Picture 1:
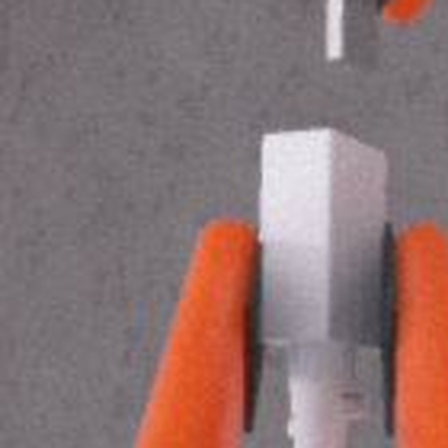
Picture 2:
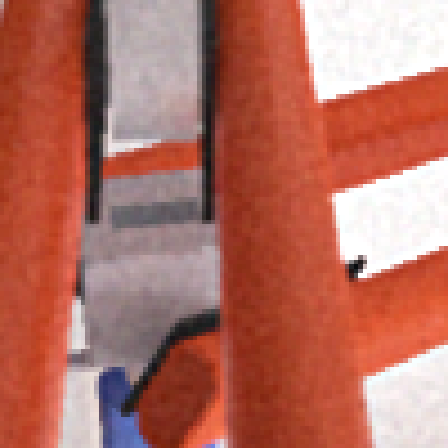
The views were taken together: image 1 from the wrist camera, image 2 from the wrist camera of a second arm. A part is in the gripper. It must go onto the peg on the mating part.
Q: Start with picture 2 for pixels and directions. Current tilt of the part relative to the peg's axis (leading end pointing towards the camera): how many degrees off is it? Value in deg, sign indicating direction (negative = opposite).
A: 0
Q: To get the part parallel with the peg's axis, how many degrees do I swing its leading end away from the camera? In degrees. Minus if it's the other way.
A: 0
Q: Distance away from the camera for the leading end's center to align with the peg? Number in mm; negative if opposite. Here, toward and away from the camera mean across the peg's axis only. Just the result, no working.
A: +3.3
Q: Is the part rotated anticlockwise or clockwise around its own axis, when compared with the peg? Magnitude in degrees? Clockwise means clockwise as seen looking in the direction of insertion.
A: clockwise, 7 degrees
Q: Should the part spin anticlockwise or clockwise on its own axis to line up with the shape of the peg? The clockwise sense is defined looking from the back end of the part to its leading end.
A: anticlockwise
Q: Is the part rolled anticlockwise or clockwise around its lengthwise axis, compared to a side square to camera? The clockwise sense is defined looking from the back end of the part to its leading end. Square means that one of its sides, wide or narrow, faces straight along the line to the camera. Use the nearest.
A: clockwise
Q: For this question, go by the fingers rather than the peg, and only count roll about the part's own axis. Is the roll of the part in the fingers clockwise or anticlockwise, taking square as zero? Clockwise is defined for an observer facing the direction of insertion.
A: anticlockwise
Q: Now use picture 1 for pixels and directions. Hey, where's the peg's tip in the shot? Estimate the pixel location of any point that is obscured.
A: (352, 65)
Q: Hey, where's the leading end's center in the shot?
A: (326, 144)
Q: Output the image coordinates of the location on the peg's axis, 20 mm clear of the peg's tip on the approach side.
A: (348, 247)
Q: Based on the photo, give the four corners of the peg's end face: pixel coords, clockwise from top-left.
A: (327, 59), (340, 57), (376, 72), (363, 74)
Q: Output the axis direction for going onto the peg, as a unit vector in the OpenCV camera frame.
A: [0.01, -0.94, 0.34]
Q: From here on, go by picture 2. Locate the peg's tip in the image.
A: (155, 131)
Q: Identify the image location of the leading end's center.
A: (154, 214)
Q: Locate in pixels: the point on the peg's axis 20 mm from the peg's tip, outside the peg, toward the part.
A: (157, 242)
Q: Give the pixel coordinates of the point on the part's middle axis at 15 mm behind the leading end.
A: (156, 290)
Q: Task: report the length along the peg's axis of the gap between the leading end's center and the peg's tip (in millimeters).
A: 8.4 mm
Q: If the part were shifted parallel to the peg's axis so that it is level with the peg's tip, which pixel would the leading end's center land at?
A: (153, 166)
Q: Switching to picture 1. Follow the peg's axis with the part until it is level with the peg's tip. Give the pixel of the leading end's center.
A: (328, 70)
